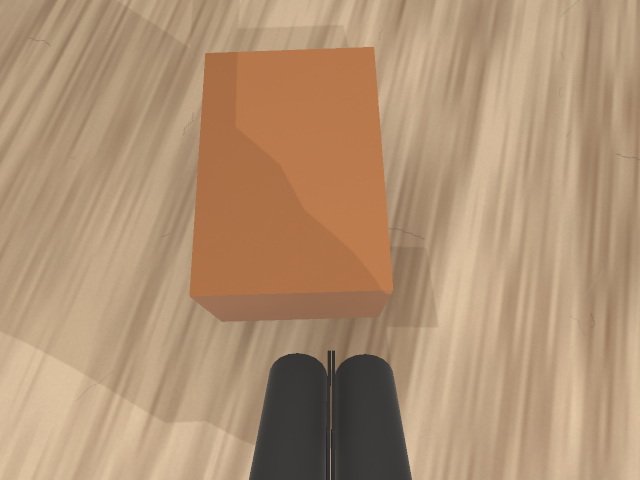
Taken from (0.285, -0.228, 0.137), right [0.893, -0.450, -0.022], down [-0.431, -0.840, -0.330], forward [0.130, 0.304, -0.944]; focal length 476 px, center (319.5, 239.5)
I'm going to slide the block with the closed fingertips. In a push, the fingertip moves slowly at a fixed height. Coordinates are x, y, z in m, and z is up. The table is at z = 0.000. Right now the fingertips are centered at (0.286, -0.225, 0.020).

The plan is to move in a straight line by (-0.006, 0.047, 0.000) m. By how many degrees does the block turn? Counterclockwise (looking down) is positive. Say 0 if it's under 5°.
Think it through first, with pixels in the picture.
The push goes from (331, 391) to (227, 233).
In the picture, it goes mostly up.
The center of mass is at (295, 189). Projected to the push's height, it's at (294, 184).
The push's line passes left of the center of mass.
Pushing up, left of the center of mass, turns it clockwise.
Answer: -23

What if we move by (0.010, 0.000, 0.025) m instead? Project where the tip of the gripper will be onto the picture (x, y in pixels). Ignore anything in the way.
(377, 362)

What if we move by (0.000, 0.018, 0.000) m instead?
(297, 323)

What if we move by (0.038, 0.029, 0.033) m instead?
(437, 155)
